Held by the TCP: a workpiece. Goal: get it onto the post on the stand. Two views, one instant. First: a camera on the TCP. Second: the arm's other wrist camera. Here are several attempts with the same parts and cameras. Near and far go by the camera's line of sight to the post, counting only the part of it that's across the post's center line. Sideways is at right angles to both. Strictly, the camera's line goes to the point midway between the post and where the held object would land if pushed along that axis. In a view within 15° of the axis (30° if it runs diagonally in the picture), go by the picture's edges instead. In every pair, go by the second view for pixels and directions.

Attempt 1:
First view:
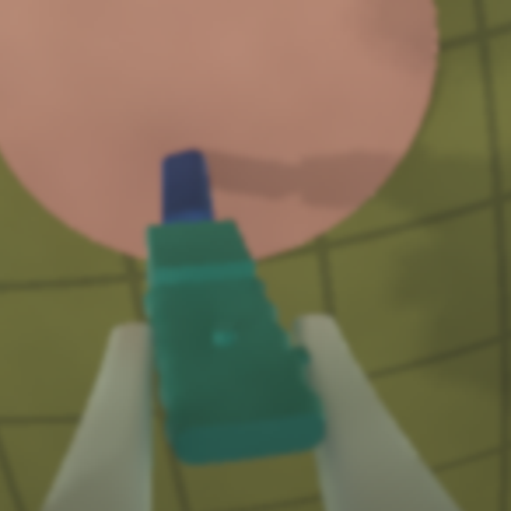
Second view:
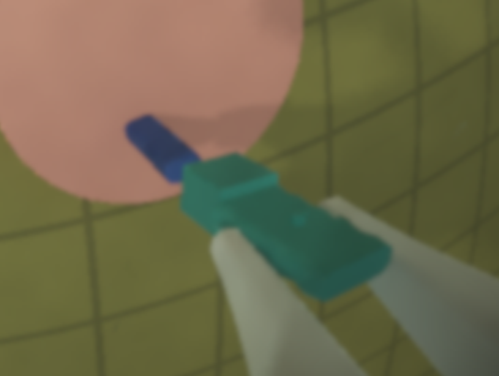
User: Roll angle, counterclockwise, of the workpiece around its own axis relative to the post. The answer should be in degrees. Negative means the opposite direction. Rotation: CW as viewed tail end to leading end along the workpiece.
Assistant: -15.5
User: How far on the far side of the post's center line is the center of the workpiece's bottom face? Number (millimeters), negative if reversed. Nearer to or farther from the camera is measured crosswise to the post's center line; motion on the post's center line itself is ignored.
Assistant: -1.8
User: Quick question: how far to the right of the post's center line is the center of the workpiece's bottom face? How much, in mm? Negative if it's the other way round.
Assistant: 1.7
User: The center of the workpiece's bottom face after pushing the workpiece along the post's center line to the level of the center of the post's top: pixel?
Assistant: (186, 160)
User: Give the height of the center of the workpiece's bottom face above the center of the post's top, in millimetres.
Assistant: 13.0

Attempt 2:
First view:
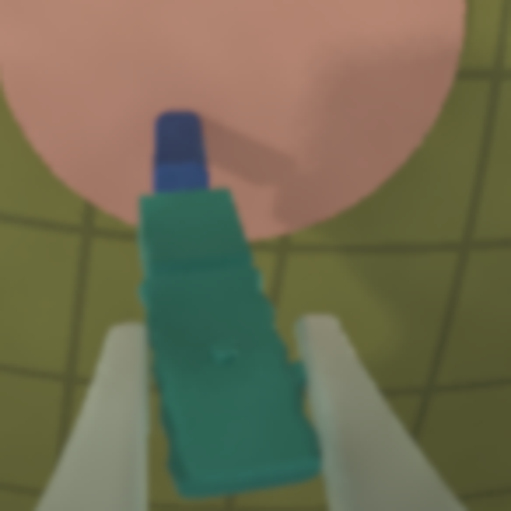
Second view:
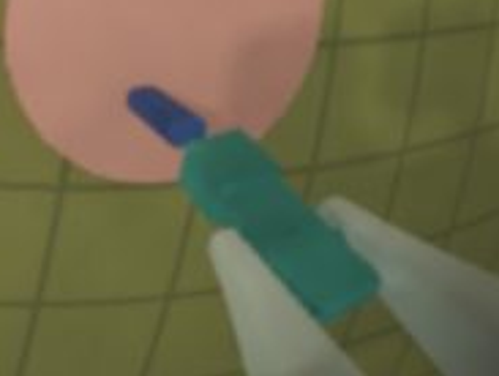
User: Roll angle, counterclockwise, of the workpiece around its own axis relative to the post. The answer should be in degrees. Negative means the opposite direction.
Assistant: 0.0
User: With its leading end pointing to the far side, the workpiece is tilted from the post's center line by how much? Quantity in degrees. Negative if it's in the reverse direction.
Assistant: -16.8
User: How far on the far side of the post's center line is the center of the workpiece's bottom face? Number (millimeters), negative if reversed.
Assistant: 1.2
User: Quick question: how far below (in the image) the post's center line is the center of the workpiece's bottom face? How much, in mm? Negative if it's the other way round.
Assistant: 1.0
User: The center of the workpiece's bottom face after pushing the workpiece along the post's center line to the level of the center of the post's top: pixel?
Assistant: (190, 140)
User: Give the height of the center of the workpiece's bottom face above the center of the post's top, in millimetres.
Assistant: 10.3

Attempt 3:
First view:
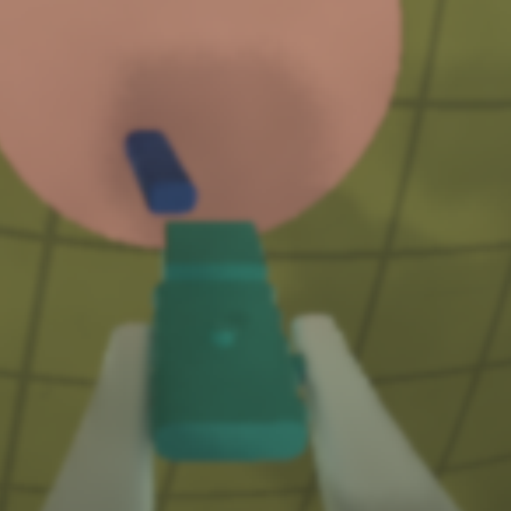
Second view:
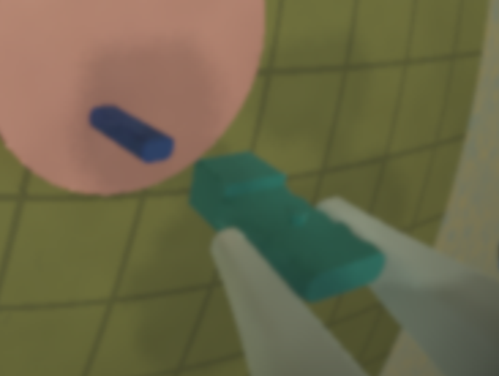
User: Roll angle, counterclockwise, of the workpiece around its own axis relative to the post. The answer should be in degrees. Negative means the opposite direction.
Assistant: -0.2
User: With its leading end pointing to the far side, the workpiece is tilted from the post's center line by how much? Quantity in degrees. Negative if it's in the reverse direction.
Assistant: 8.5
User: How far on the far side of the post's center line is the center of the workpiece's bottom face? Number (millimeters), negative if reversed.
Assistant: 0.4
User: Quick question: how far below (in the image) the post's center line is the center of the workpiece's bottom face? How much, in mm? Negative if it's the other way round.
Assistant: -1.4
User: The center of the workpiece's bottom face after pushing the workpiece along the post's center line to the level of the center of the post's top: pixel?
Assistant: (164, 146)
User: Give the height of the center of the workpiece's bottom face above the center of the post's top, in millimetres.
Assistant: 23.8

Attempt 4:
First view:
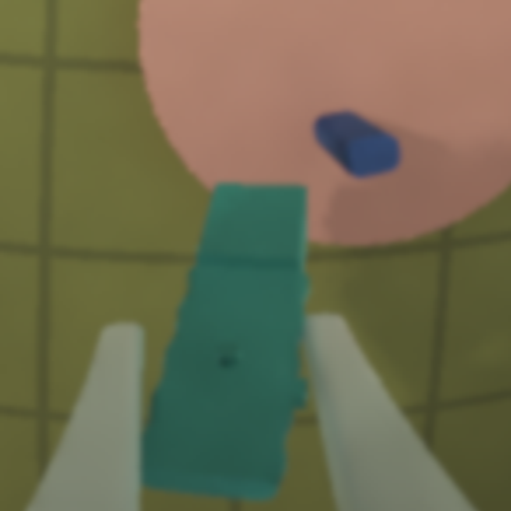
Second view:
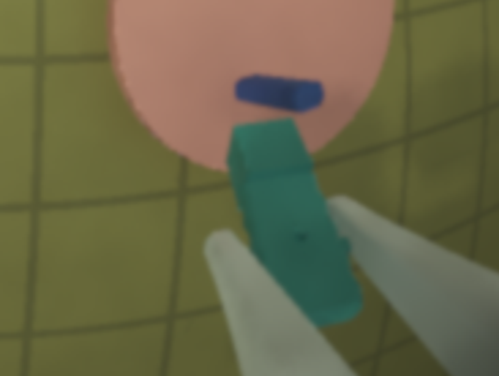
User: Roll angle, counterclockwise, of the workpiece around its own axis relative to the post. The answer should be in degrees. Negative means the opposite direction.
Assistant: -5.3
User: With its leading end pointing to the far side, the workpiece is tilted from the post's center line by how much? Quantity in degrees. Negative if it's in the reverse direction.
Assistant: 0.5
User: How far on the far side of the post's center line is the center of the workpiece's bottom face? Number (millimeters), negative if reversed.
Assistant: -15.8
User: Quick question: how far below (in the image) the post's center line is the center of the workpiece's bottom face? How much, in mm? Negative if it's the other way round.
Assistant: 12.0
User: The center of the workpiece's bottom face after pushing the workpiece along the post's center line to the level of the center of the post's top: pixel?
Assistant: (241, 134)
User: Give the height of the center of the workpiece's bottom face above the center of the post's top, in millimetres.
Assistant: 8.4
